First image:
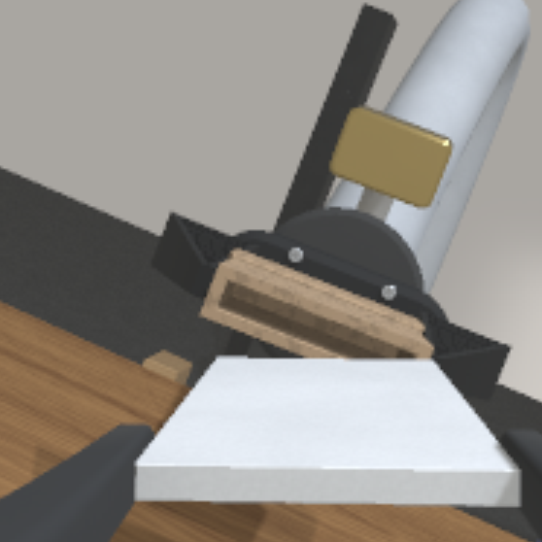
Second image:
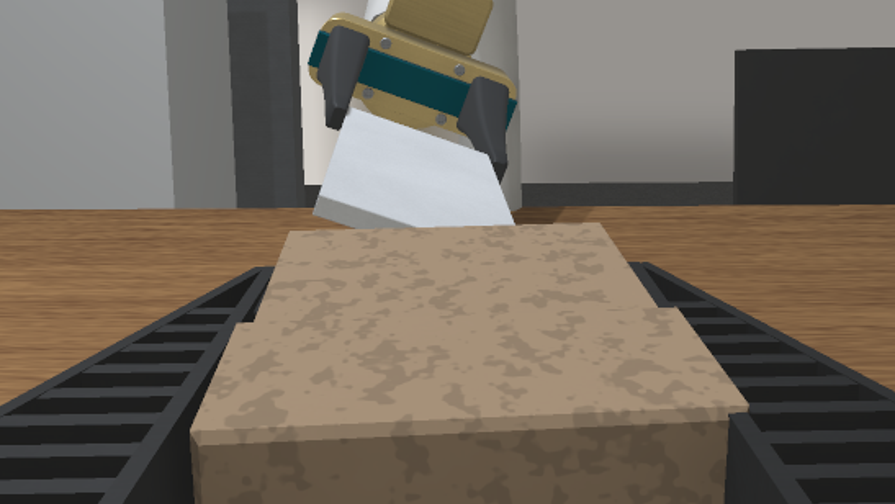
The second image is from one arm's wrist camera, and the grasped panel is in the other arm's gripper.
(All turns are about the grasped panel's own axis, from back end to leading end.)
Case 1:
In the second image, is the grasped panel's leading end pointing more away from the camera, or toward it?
Toward
